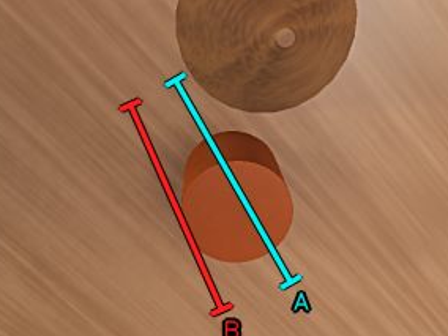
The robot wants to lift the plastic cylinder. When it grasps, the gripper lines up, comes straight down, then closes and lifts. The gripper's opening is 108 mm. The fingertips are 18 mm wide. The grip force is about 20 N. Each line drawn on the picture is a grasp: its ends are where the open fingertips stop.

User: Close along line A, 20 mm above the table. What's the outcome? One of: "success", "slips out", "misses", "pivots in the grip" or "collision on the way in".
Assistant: success
